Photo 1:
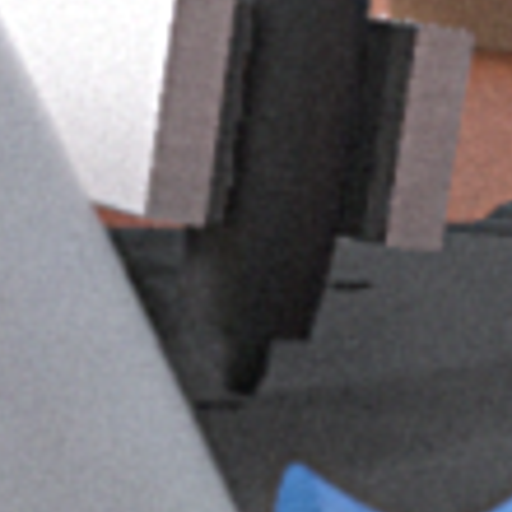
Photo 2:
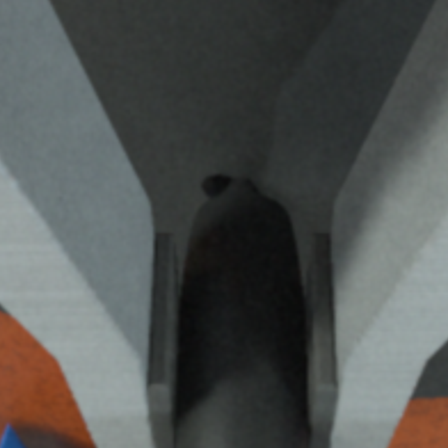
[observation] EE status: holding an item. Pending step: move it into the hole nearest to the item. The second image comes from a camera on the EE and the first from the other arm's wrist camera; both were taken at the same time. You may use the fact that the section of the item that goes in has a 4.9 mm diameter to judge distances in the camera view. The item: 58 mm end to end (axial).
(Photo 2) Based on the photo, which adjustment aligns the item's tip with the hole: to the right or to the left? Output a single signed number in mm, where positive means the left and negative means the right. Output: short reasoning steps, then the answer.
Tip at (242, 184), hole at (223, 189)
Gap along the axis ≈ 0.4 mm
Pushed straight in, it lands at (243, 182)
Its miss has a component of 17.1 px to the right
Scale that way ≈ 8.26 px/mm
Offset = 17.1 / 8.26 = 2.1 mm
Final answer: +2.1

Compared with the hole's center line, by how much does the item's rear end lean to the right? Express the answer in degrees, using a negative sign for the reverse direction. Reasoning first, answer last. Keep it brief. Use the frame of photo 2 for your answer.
Tip at (242, 184)
30 mm back along its center line: (242, 404)
If it were straight, that would be at (185, 396)
The difference has a component of 56.4 px to the right
At about 9.35 px/mm, that's 56.4 / 9.35 = 6.0 mm
Its rear end leans asin(6.0 / 30) = 12° that way, so its tip points to the left
Final answer: +12

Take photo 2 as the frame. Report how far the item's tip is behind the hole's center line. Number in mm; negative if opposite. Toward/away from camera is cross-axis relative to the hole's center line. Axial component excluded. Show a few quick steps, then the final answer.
Photo 2: tip at (242, 184), hole at (223, 189)
Photo 1: tip at (238, 393), hole at (225, 405)
Let g be the gap along the axis, d the offset away from photo 2's camera, and s the offset to the right in photo 2
s ≈ 2.1 mm
In photo 2 it looks -1.1 mm out along the axis: 0.78 g + 0.63 d - 0.01 s = -1.1
In photo 1 it looks 1.0 mm out along the axis: 0.98 g - 0.2 d + 0.07 s = 1.0
Solving: g = 0.4 mm, d = -2.2 mm
Final answer: -2.2

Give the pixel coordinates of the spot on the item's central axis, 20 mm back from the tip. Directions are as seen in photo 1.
(269, 168)

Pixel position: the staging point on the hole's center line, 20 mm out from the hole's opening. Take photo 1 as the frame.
(214, 177)

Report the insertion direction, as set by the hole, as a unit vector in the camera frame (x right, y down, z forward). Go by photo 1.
[0.02, 0.92, 0.39]

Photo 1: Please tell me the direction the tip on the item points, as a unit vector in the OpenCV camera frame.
[-0.16, 0.94, 0.30]

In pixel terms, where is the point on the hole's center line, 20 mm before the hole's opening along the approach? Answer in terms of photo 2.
(186, 323)

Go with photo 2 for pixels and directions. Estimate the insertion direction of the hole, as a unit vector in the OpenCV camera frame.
[0.20, -0.84, 0.51]

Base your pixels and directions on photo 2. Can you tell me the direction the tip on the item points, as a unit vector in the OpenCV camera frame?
[0.00, -0.87, 0.50]

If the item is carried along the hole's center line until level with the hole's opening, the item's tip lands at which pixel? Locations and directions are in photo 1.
(238, 397)
